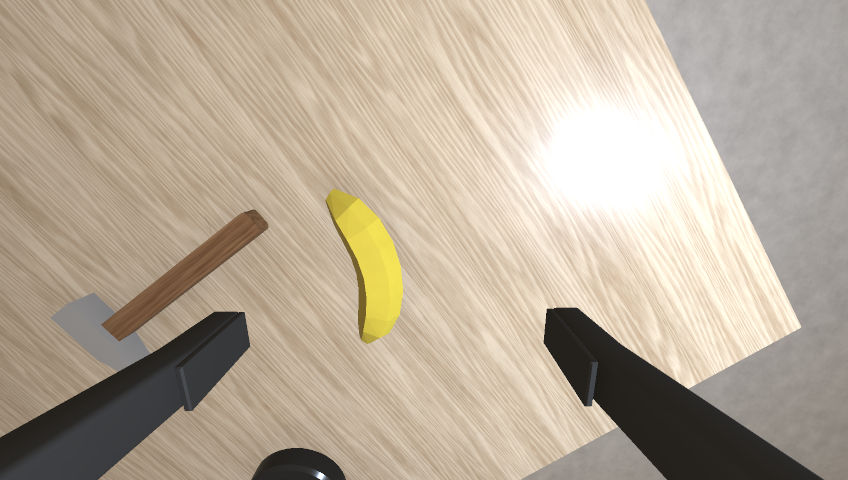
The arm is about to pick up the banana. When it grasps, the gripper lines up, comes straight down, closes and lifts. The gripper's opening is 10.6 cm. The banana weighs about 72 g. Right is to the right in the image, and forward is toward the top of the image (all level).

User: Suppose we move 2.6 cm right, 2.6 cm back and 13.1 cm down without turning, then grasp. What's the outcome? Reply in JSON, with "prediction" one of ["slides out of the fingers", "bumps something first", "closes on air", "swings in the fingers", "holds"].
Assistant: {"prediction": "bumps something first"}

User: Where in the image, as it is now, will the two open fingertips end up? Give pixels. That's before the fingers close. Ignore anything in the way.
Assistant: (374, 271) and (513, 269)

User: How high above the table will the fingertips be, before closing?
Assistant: 1.2 cm
